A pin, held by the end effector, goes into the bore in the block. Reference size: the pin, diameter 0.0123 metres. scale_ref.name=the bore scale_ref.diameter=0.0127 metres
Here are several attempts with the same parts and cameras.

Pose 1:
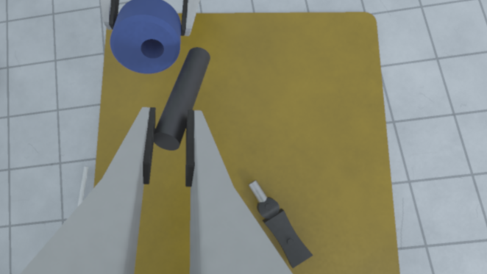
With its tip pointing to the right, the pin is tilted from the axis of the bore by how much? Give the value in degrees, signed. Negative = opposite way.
+15.1
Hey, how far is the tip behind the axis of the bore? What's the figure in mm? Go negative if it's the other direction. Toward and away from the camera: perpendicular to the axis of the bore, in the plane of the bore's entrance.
0

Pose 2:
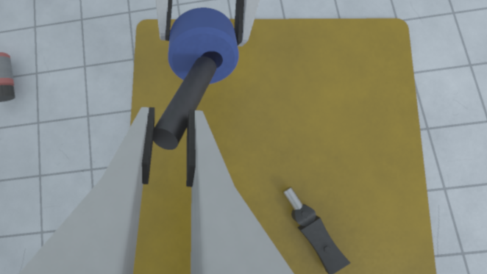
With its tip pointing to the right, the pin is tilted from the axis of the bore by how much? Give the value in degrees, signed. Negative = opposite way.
+19.6
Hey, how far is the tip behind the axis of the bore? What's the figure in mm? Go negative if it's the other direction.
+2

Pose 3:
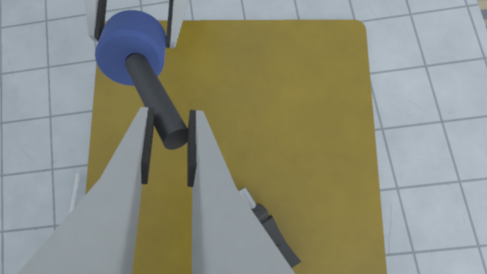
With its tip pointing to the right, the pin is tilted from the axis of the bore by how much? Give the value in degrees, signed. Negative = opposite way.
-24.4
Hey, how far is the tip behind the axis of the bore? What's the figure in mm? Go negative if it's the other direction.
-3
